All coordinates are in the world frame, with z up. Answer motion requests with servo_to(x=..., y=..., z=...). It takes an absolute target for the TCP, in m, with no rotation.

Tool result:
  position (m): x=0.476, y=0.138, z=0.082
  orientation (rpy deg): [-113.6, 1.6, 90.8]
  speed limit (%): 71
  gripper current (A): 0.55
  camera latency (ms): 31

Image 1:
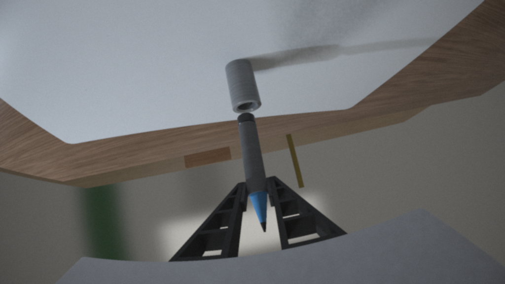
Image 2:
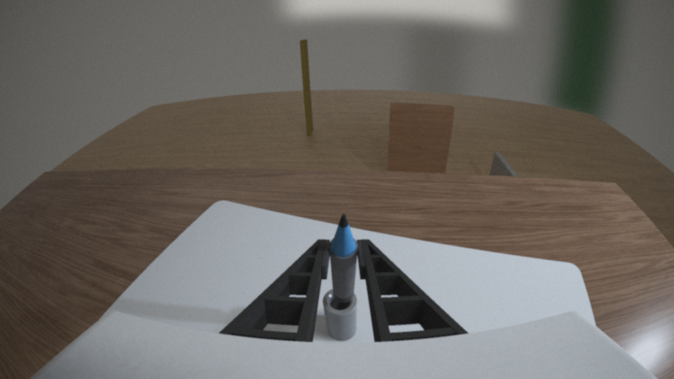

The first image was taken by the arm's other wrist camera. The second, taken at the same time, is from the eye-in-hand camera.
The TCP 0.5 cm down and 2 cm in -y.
servo_to(x=0.476, y=0.118, z=0.077)
